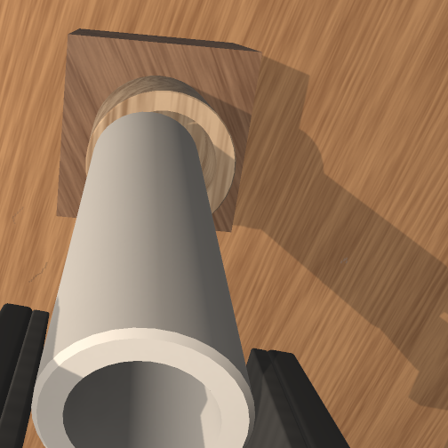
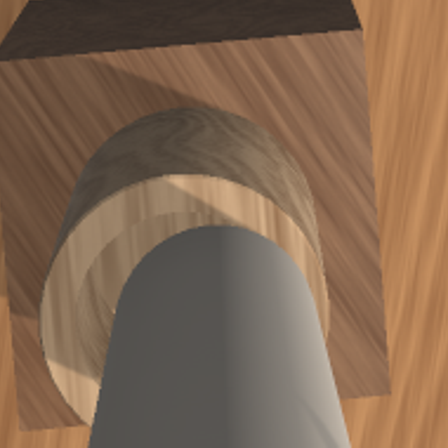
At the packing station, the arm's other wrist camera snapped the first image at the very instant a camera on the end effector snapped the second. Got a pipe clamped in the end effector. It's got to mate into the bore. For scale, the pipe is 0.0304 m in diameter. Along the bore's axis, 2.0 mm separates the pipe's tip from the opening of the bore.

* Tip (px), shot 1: [145, 162]
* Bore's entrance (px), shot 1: [160, 166]
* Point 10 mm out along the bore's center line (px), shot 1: [162, 176]
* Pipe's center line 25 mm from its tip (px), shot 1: [144, 201]
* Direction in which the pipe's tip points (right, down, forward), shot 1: [0.07, -0.42, 0.90]
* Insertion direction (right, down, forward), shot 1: [0.03, -0.32, 0.95]
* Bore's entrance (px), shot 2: [184, 318]
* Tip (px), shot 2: [215, 329]
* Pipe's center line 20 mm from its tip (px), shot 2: [216, 374]
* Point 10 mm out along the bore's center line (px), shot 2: [181, 348]
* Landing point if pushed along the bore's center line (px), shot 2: [215, 323]
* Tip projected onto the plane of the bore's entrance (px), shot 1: [144, 161]

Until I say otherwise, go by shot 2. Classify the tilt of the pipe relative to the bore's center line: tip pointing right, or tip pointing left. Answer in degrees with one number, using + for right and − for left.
-0.8

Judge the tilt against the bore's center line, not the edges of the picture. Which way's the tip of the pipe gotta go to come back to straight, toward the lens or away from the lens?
Toward

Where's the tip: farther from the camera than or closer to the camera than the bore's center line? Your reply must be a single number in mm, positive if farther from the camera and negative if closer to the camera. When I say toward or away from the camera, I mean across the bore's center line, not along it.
0.5

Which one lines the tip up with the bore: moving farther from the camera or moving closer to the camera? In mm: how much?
0.5 mm closer

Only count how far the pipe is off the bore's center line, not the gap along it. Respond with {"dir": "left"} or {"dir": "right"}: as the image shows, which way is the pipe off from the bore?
{"dir": "right"}
